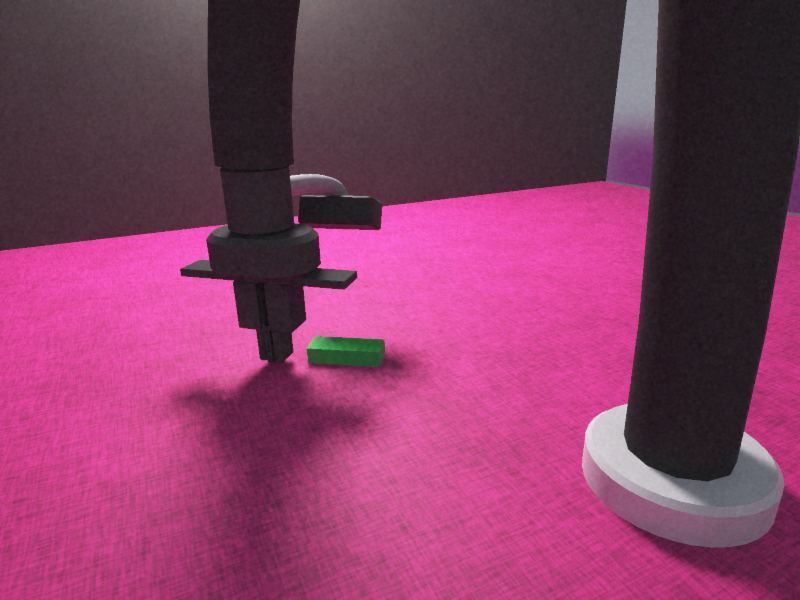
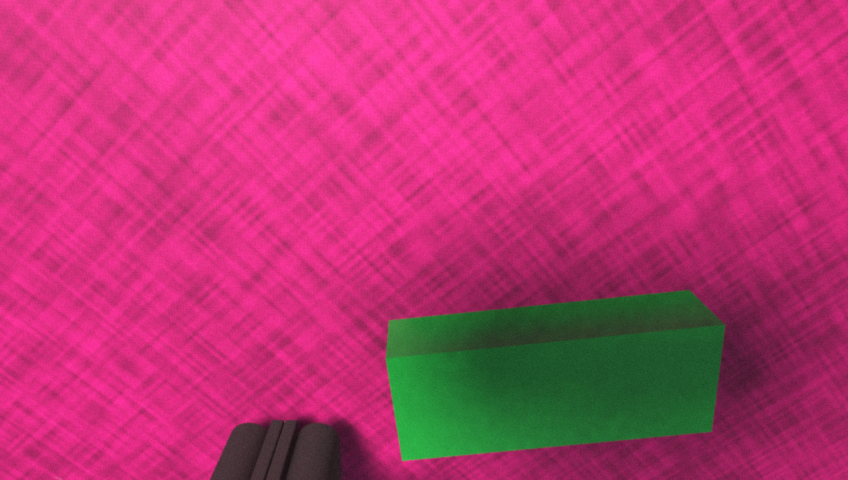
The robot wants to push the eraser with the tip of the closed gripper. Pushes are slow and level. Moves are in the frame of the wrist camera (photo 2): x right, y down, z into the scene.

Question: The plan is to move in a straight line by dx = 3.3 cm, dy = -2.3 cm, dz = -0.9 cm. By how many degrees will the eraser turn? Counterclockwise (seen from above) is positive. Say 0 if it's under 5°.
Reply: -17

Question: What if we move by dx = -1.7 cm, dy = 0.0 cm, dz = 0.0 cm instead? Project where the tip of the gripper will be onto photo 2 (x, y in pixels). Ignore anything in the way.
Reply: (204, 459)

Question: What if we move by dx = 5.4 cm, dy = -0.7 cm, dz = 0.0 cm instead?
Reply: (567, 425)
